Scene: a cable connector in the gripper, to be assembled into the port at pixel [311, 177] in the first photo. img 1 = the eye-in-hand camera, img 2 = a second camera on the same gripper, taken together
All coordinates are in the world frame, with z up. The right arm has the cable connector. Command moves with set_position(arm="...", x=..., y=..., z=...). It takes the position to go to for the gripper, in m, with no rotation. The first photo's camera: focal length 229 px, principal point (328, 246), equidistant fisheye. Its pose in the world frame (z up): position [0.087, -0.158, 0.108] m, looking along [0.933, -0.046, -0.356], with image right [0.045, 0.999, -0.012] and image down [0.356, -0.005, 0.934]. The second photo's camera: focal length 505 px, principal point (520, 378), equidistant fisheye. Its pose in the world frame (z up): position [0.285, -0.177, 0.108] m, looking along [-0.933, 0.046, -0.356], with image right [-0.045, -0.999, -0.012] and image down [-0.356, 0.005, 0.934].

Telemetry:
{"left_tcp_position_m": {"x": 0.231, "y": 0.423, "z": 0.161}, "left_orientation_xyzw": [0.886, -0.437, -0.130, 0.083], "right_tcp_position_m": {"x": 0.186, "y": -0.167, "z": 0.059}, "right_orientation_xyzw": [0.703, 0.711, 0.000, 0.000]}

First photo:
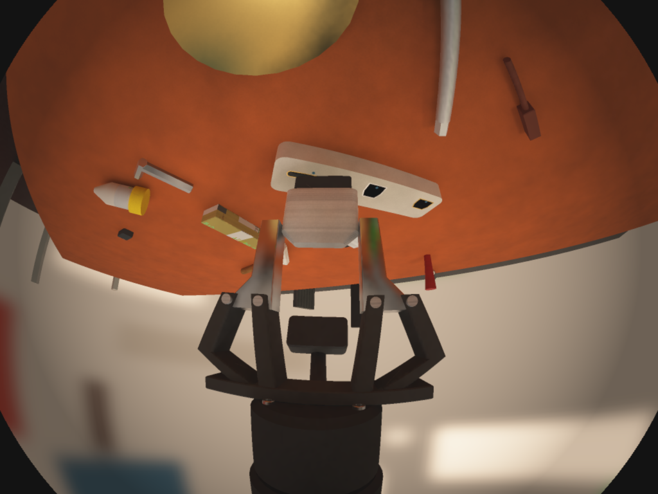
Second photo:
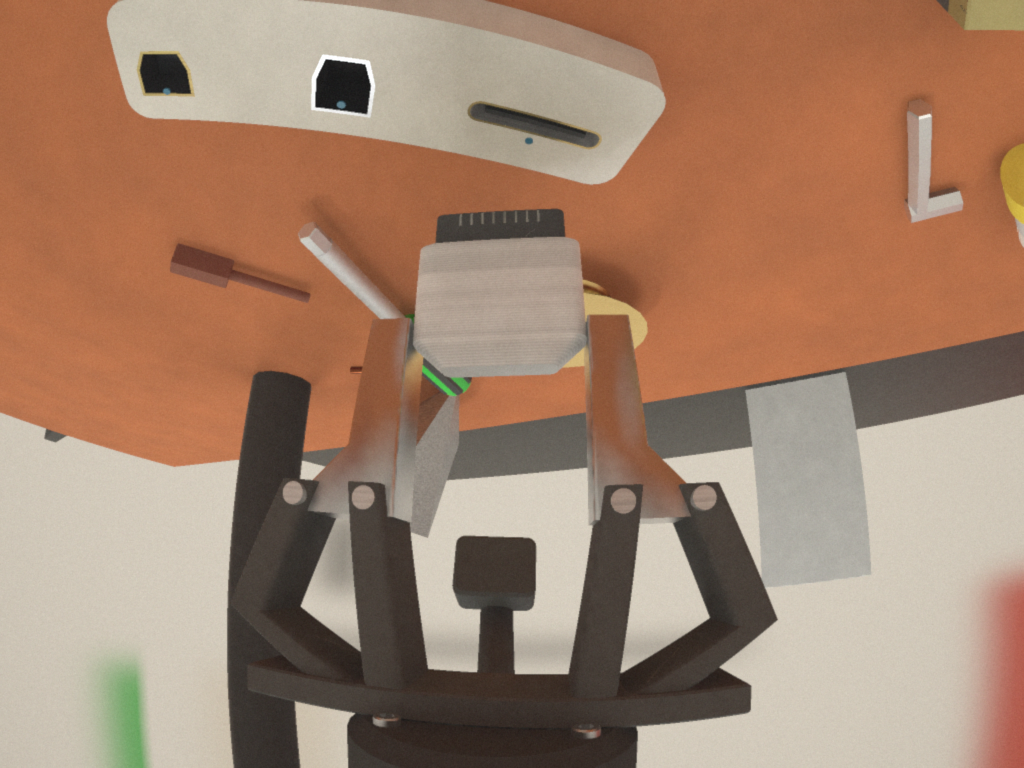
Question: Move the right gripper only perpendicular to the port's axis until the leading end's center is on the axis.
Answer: set_position(arm="right", x=0.203, y=-0.176, z=0.059)

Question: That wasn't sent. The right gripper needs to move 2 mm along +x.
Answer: set_position(arm="right", x=0.188, y=-0.167, z=0.059)
